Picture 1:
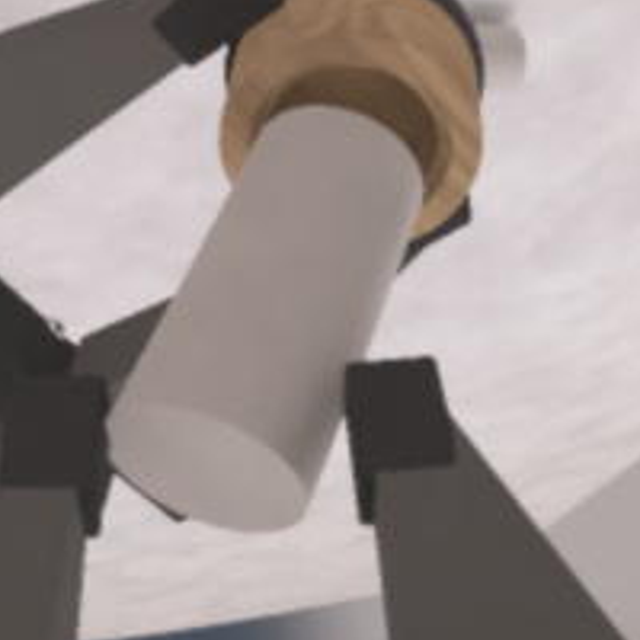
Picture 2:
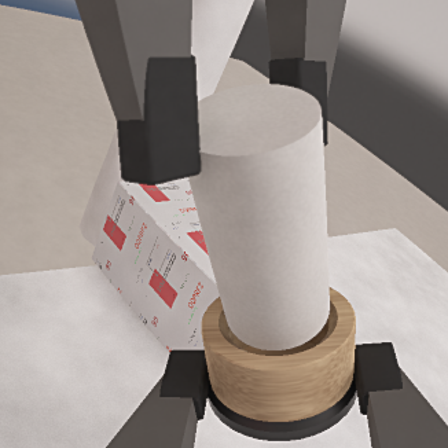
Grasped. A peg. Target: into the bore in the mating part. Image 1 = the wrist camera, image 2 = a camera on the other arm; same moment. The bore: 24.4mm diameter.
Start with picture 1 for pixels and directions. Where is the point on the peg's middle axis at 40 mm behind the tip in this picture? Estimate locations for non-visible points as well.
(233, 407)
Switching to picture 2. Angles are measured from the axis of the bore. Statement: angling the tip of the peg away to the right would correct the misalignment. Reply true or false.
false
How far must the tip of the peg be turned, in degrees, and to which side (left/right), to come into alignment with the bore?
3 degrees, left
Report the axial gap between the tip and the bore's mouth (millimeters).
4.3 mm
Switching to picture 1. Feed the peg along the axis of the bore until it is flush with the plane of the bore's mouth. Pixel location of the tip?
(338, 157)
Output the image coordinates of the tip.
(337, 175)
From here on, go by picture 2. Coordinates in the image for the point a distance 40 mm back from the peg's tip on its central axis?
(255, 161)
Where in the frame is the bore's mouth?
(278, 317)
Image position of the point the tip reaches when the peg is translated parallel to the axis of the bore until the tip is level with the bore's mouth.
(278, 322)
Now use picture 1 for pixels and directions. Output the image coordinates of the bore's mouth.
(350, 149)
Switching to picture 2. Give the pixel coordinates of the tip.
(277, 307)
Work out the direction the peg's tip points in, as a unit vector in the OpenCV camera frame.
[0.10, 0.77, 0.63]
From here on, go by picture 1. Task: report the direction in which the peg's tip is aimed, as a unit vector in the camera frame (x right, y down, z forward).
[0.38, -0.59, 0.71]
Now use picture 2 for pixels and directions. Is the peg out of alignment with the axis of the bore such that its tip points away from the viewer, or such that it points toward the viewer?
Away
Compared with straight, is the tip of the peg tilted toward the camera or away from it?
The tip is tilted 16° away from the camera.
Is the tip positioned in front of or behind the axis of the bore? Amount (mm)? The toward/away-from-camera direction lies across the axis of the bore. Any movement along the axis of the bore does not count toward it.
In front, 2.1 mm
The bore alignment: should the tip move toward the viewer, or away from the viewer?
Away
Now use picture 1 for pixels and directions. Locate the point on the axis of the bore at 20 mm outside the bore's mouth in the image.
(344, 240)
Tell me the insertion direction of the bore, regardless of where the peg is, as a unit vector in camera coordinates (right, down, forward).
[0.15, -0.50, 0.85]
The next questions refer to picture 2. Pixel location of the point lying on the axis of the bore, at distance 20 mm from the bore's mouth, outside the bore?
(273, 242)
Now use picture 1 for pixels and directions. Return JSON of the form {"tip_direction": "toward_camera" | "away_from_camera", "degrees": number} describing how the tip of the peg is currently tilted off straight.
{"tip_direction": "toward_camera", "degrees": 9}
